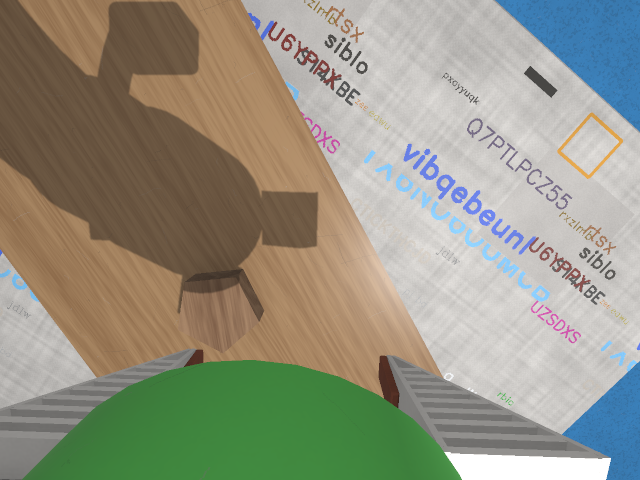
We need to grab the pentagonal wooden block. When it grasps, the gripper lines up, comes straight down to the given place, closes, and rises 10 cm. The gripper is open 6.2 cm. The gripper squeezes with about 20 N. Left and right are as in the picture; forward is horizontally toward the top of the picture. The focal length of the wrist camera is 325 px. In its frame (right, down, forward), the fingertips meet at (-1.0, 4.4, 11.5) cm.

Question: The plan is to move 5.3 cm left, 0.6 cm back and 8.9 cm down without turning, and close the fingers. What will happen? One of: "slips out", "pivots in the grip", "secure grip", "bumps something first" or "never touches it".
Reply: secure grip

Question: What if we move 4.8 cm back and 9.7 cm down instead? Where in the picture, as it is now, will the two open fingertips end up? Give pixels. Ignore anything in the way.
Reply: (261, 345) and (353, 348)

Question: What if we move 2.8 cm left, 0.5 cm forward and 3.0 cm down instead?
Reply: (165, 310) and (304, 315)

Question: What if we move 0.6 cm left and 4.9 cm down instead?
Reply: (228, 305) and (351, 309)

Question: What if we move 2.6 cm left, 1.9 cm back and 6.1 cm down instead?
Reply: (199, 329) and (311, 332)
